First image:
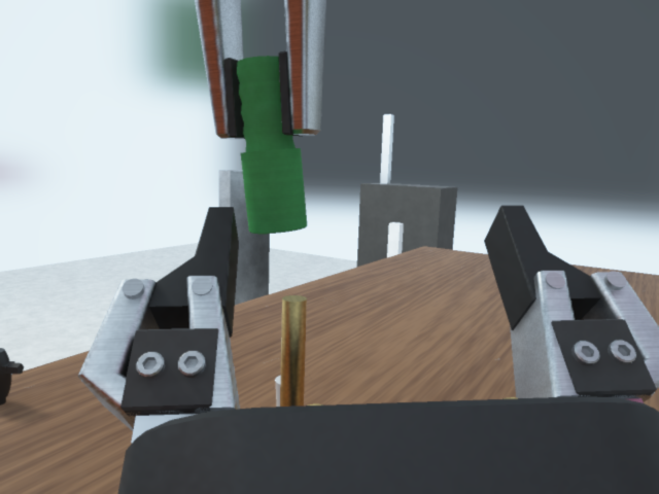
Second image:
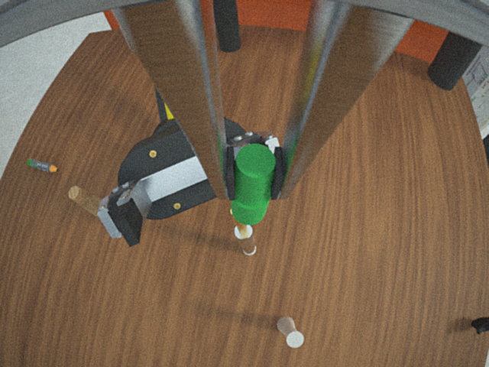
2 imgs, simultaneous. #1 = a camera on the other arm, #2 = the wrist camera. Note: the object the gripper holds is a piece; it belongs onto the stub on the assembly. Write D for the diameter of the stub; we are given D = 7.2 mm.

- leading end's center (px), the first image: [278, 229]
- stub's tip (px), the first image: [294, 298]
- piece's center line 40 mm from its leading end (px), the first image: [264, 90]
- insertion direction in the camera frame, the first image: [-0.04, 0.99, 0.16]
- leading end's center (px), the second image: [248, 208]
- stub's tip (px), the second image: [236, 210]
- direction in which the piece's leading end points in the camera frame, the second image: [-0.04, 0.43, 0.90]
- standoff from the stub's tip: 19 mm
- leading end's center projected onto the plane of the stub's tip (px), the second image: [250, 218]
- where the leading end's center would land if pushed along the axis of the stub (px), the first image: [277, 291]

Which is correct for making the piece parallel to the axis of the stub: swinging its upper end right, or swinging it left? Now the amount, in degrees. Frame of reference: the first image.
right, 7°

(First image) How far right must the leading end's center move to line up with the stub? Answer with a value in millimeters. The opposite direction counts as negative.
5

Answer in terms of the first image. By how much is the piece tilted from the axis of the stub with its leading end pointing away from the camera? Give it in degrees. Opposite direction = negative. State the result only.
0

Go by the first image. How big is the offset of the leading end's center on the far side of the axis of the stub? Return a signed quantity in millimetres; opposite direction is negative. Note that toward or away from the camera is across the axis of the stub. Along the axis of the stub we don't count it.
8
